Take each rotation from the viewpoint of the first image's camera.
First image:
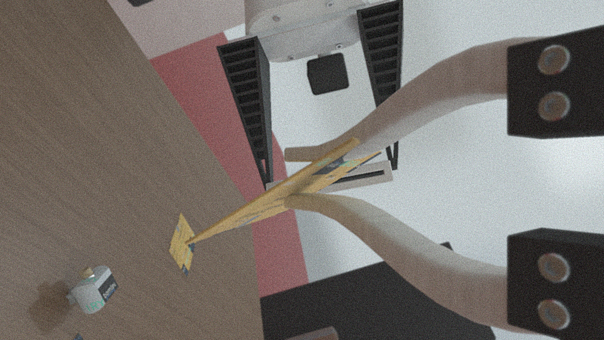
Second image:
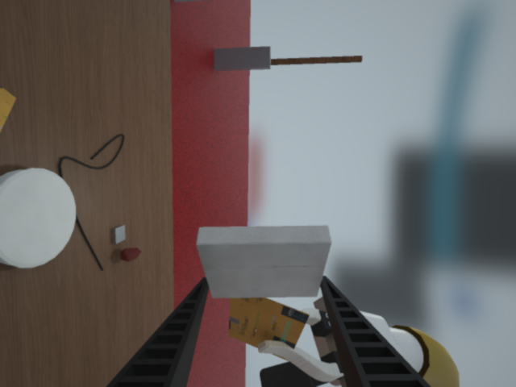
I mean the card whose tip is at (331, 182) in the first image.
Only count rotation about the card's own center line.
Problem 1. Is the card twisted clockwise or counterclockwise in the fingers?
Counterclockwise
